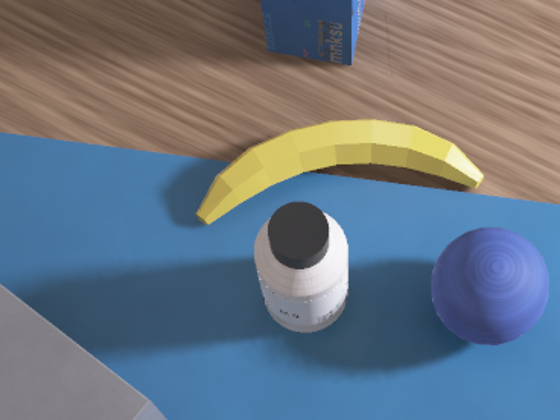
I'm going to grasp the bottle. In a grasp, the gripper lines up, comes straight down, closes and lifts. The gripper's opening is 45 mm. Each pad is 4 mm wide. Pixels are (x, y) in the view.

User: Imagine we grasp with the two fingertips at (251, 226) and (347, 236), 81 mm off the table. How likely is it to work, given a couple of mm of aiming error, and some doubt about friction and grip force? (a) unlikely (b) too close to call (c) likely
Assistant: c
